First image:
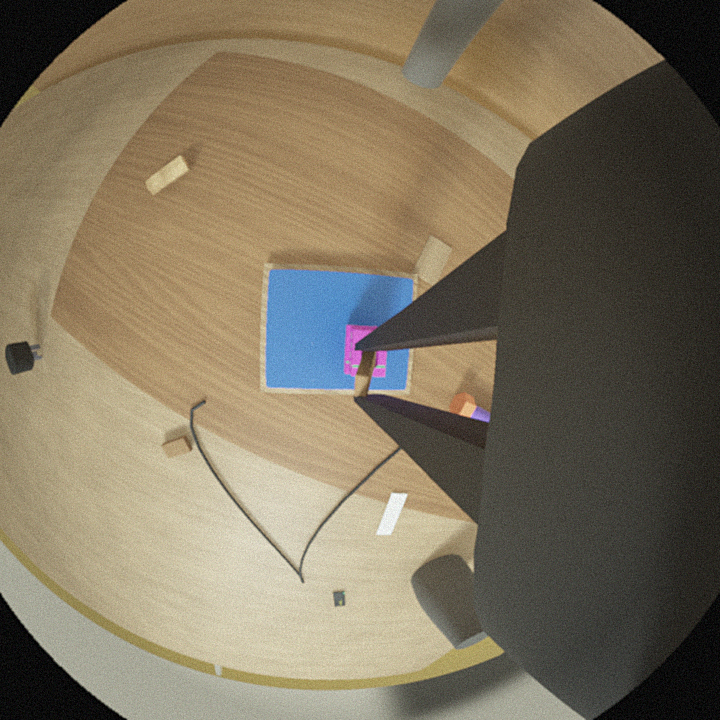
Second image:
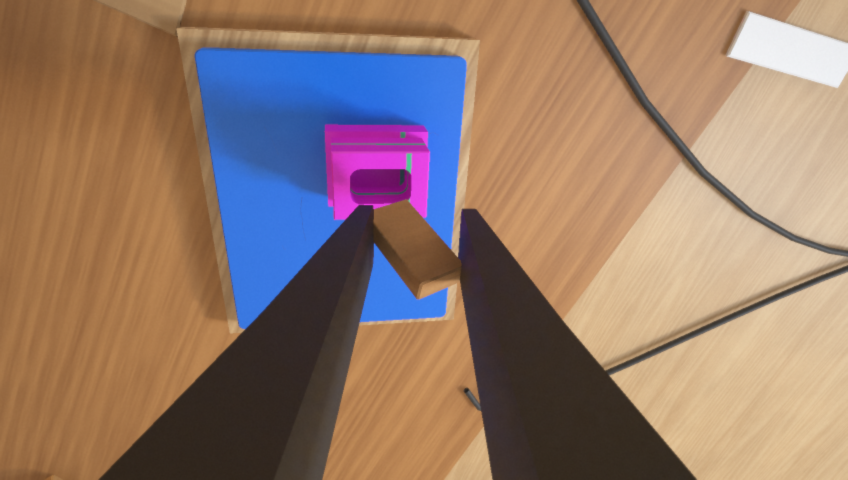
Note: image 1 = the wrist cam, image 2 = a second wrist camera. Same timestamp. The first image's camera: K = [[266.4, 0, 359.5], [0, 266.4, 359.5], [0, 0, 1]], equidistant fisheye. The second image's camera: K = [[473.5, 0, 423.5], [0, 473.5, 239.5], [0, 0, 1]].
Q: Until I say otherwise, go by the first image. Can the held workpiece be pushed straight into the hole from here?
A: No. Swing the held workpiece's back end 19.4° right and 24.5° toward the top of the picture, pivoting on its leading end. Shift the held workpiece 2.7 mm right. Then guide it straight in.
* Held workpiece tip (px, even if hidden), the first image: (370, 356)
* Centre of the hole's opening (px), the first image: (369, 353)
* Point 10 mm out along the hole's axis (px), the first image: (373, 355)
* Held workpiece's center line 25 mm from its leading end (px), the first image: (362, 382)
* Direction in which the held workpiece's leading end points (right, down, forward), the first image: [0.19, -0.55, 0.82]
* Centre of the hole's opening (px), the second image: (381, 186)
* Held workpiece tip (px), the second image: (384, 213)
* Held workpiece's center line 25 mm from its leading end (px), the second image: (433, 273)
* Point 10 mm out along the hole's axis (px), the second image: (383, 199)
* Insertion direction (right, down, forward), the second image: [-0.16, -0.46, 0.87]
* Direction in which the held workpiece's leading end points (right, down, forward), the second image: [-0.55, -0.65, 0.53]
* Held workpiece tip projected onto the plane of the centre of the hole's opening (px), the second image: (380, 194)
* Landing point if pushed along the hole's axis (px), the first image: (365, 353)
